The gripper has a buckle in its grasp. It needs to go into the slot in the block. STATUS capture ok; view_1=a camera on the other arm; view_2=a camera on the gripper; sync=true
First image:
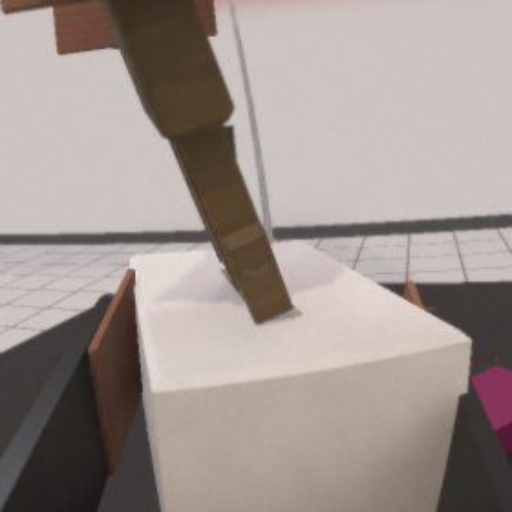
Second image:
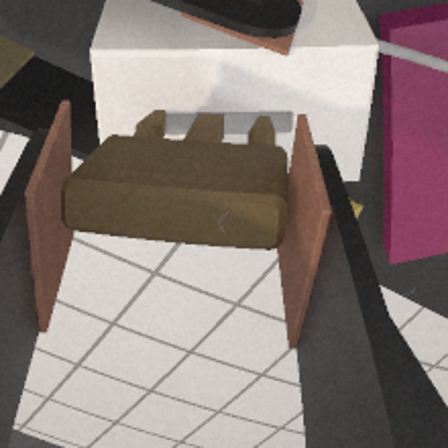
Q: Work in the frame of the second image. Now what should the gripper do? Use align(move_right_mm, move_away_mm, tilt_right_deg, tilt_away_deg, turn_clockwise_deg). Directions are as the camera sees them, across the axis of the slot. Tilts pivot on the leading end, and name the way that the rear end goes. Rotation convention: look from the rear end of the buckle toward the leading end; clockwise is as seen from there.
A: align(3.3, 1.6, 6, 21, -1)
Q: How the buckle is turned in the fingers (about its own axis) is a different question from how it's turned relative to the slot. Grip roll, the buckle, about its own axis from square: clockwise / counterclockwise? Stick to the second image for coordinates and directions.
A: Counterclockwise
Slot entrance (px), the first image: (255, 289)
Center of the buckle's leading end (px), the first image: (250, 279)
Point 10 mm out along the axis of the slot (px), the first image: (253, 219)
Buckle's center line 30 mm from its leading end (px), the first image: (164, 65)
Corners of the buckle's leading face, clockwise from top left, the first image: (217, 257), (246, 244), (294, 308), (256, 326)
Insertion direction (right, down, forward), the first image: [0.04, 1.00, 0.08]
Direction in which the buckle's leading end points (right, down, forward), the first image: [0.35, 0.90, 0.26]
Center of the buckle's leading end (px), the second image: (211, 124)
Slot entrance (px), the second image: (227, 123)
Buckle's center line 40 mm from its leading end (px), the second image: (177, 199)
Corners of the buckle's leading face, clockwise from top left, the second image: (153, 109), (270, 115), (269, 139), (153, 132)
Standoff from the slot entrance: 2.4 mm
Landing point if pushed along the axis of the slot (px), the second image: (211, 117)
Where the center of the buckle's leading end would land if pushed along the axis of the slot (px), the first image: (251, 297)
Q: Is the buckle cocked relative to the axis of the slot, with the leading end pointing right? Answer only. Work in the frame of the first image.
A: Yes
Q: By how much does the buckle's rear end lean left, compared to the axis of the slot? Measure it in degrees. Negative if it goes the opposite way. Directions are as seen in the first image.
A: +18
